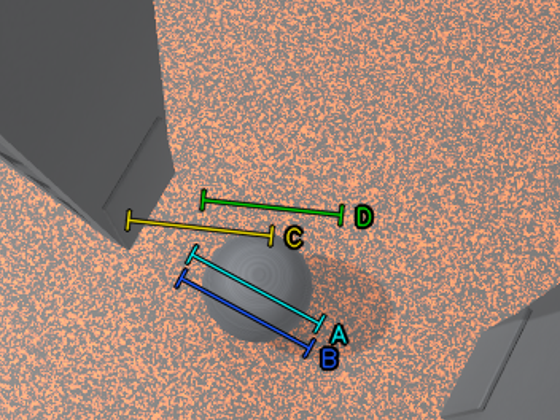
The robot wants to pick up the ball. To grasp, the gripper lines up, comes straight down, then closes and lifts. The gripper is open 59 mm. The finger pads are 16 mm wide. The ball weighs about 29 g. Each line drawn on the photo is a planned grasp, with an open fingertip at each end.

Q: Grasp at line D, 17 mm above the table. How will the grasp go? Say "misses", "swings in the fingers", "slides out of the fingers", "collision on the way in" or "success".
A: misses
